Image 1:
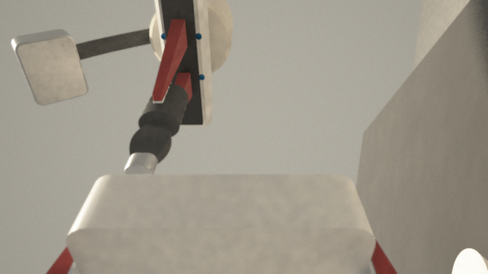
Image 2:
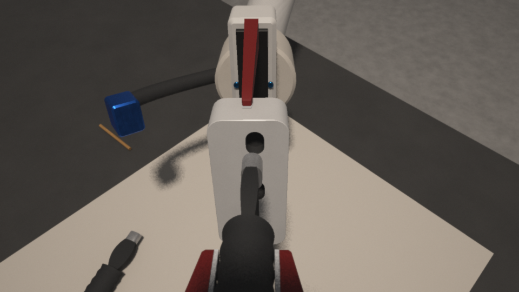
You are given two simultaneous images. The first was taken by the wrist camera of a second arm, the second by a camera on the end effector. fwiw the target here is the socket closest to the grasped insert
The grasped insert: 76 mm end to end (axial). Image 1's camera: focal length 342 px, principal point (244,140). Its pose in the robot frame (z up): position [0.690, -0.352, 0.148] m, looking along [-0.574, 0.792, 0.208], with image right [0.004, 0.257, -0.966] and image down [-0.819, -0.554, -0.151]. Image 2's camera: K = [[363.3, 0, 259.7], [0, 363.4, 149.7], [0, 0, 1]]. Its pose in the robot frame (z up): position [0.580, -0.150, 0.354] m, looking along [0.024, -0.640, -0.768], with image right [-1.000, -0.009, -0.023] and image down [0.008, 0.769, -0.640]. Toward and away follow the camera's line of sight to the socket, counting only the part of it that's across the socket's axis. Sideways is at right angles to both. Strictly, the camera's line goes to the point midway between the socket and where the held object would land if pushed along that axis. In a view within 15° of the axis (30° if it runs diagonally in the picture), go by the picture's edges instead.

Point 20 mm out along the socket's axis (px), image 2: (253,166)
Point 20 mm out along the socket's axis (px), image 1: (153,186)
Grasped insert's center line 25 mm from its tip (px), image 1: (151,141)
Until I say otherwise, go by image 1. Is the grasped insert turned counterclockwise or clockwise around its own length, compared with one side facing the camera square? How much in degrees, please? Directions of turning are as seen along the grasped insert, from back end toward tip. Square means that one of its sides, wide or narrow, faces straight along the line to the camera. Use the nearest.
Clockwise, 27°
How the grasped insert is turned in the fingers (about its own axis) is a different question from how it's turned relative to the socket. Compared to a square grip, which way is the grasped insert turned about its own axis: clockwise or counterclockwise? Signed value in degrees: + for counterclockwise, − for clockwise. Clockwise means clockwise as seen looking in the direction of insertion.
0
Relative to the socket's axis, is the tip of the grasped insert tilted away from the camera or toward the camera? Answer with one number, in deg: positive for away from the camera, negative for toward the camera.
1
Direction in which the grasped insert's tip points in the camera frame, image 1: [-0.03, 0.58, -0.82]
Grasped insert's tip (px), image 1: (138,173)
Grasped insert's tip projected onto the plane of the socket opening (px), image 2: (254,129)
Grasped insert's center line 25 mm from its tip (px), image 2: (250,204)
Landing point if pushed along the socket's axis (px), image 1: (119,221)
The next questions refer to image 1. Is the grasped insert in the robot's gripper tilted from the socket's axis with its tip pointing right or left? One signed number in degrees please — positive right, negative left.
-1
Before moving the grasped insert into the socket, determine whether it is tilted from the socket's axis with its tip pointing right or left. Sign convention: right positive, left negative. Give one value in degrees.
-1
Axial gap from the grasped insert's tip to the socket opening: 29.1 mm
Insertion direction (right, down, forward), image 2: [0.02, -0.58, 0.82]
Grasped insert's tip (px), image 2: (252,163)
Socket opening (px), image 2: (254,143)
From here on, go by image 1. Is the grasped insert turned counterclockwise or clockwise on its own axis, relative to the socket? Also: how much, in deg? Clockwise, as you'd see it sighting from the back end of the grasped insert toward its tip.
0°
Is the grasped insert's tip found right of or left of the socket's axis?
Left
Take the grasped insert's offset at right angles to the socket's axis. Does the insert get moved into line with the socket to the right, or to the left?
right
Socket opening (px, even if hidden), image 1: (142,221)
